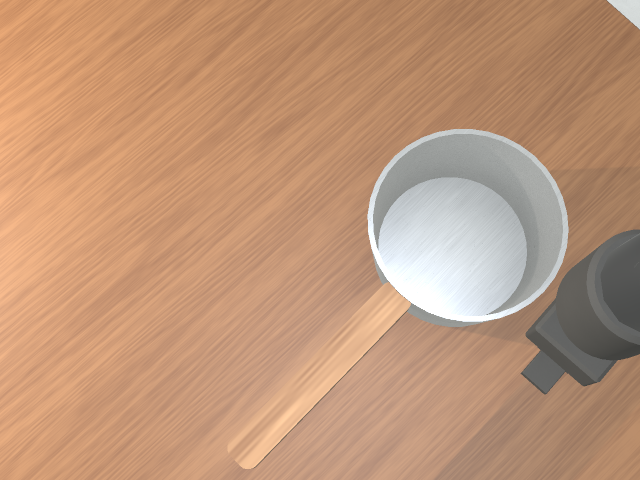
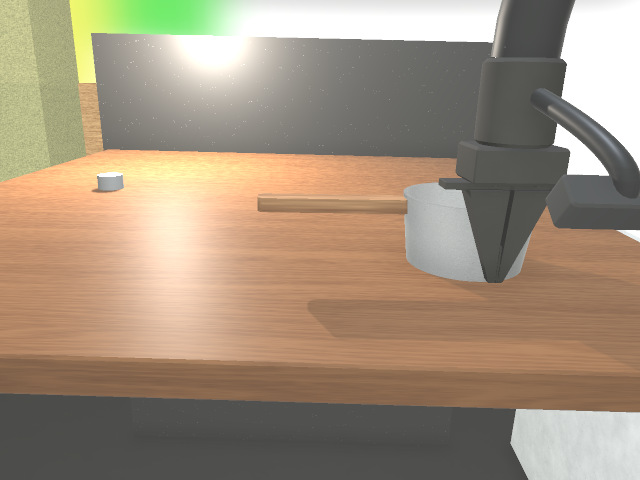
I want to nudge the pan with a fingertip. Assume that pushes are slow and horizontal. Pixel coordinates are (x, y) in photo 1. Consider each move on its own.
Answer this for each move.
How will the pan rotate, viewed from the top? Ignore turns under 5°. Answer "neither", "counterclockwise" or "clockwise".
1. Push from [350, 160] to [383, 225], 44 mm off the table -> counterclockwise
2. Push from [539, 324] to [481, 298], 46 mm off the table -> clockwise
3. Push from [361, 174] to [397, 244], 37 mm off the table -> counterclockwise
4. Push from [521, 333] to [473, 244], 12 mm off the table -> counterclockwise
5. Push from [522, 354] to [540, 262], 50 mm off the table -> counterclockwise
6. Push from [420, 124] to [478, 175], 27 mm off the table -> clockwise
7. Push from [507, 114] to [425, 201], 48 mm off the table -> counterclockwise
